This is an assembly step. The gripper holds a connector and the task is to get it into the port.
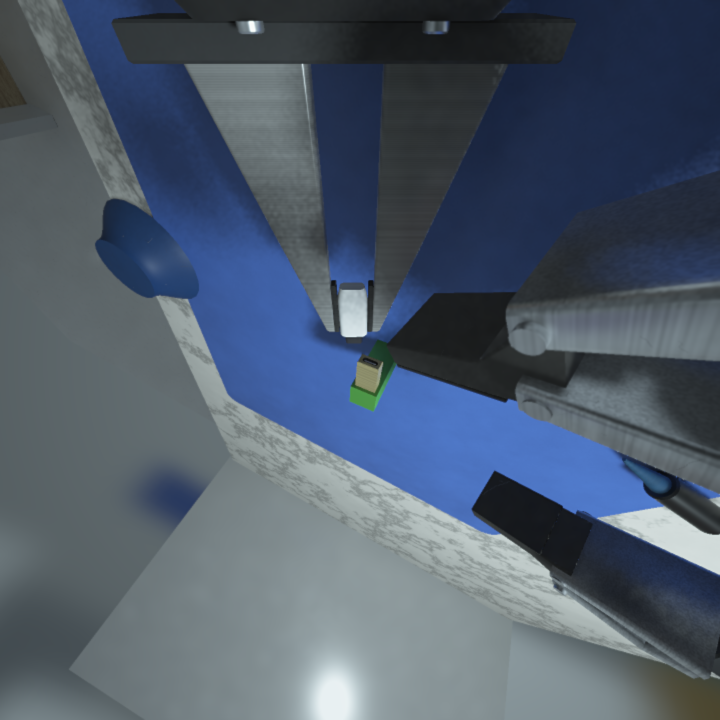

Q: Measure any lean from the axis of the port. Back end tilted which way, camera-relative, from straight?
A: Toward the camera.
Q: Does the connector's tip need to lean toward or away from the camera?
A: It needs to lean toward the camera.
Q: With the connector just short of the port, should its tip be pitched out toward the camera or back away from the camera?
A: Out toward the camera
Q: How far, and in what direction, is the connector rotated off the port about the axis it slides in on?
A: 25 degrees counterclockwise
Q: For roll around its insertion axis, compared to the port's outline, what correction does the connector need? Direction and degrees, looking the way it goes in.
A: Clockwise 25°
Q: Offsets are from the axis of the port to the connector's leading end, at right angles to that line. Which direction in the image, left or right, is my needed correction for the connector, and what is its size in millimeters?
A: Right, 9.4 mm
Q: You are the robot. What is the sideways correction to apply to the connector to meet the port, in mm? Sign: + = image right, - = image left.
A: +9.4 mm
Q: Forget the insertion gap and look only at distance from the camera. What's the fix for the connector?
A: Move it away from the camera.
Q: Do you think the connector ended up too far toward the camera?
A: Yes
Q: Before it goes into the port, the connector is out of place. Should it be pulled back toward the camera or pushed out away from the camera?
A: Pushed out
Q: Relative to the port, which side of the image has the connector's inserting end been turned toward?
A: Right
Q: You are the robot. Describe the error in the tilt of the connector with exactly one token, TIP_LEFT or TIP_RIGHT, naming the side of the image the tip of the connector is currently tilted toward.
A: TIP_RIGHT
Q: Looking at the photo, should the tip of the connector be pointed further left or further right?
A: It should be pointed further left.
